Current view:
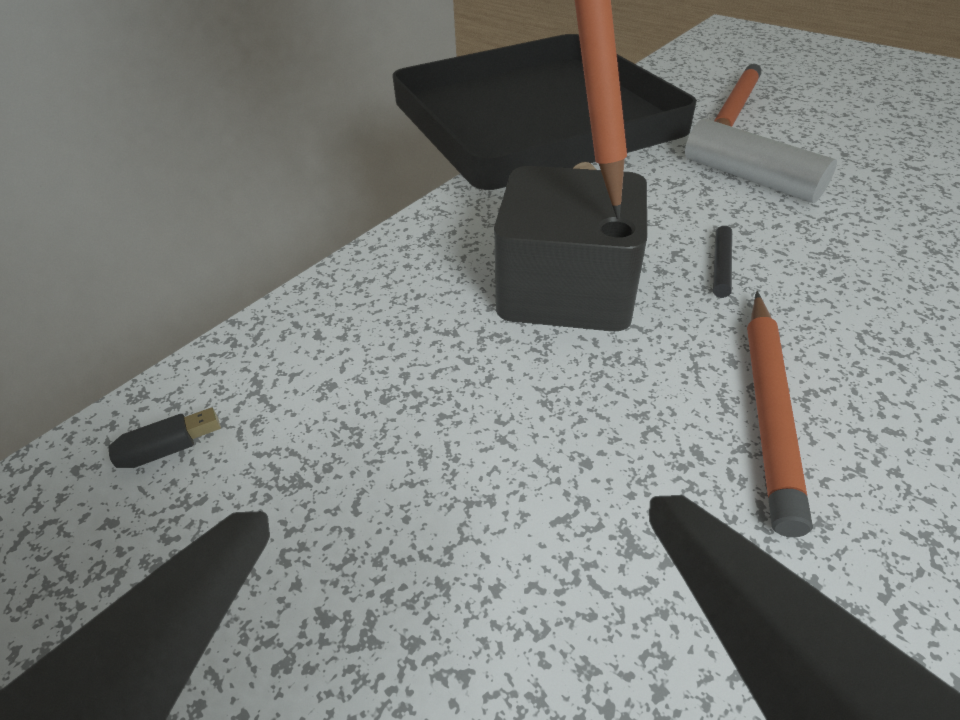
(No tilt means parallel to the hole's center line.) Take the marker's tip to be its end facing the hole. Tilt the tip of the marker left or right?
Left
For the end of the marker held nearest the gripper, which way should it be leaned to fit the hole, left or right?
right
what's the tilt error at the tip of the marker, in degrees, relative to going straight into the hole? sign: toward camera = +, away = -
+12°
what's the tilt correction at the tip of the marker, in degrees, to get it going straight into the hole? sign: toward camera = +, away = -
-12°
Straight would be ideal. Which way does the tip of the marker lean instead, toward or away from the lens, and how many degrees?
Toward the lens, 12°
